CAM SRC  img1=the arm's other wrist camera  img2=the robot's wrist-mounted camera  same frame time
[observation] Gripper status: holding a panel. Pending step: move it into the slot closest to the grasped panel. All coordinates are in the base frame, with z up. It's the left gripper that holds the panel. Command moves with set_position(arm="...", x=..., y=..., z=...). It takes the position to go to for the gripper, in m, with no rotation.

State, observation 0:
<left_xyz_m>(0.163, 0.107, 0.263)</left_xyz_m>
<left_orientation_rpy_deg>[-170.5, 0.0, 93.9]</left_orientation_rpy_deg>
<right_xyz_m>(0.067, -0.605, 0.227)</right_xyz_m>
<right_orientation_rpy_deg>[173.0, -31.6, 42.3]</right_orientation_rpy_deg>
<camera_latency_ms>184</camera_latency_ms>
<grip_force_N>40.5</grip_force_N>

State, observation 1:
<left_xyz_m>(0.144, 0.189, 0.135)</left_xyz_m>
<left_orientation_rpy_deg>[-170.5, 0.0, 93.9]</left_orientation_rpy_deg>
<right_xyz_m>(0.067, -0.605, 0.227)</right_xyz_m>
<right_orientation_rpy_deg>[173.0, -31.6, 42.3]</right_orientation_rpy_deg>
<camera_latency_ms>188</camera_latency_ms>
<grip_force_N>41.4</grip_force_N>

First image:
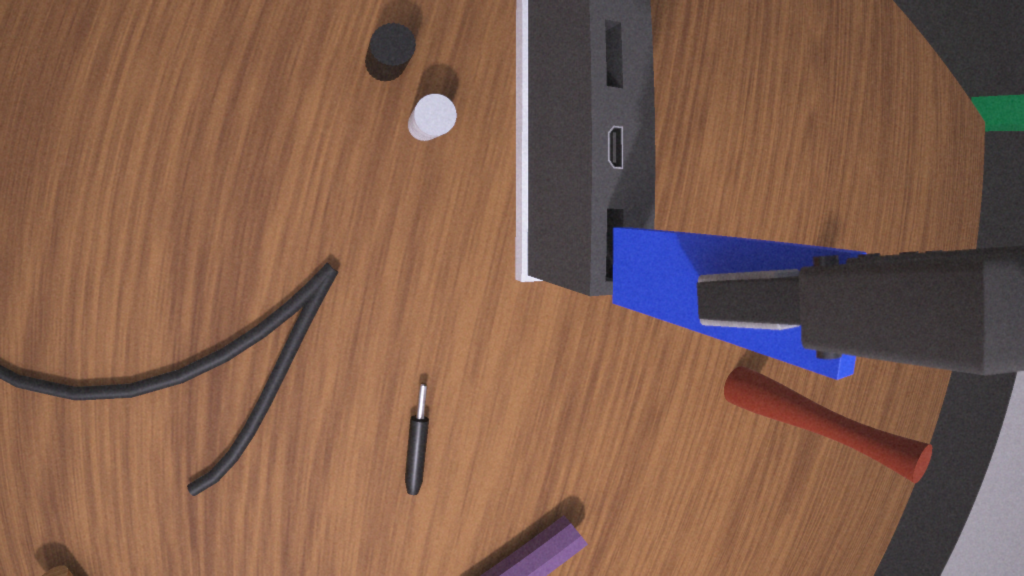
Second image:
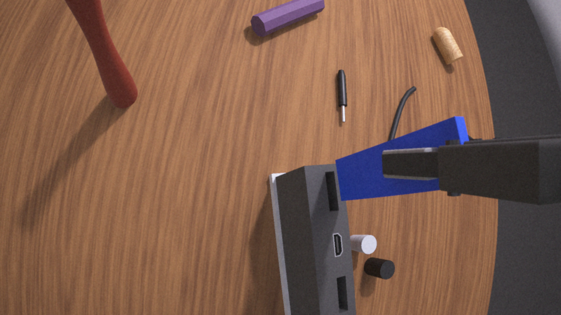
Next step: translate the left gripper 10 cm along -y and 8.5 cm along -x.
set_position(arm="left", x=0.059, y=0.089, z=0.135)
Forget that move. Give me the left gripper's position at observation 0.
(0.163, 0.107, 0.263)
